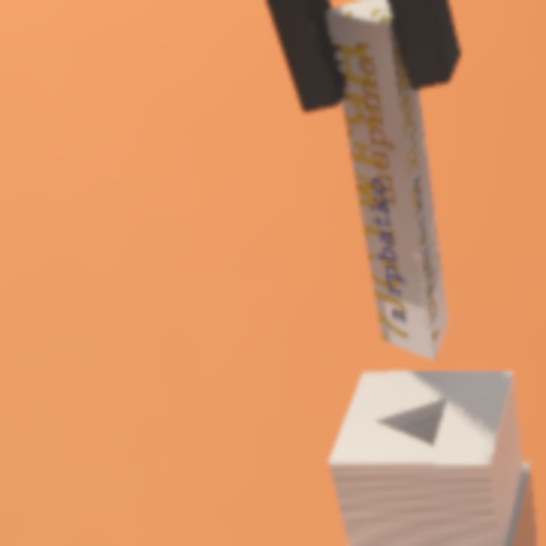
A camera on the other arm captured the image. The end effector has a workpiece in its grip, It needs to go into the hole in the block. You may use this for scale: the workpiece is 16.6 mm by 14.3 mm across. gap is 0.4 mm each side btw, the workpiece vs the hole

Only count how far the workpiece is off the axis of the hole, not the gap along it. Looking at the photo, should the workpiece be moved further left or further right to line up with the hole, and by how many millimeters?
Further left, 3.7 mm

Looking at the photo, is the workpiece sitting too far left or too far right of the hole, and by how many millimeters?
Too far right, 3.7 mm

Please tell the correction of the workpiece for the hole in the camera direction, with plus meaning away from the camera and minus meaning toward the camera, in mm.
-26.9 mm
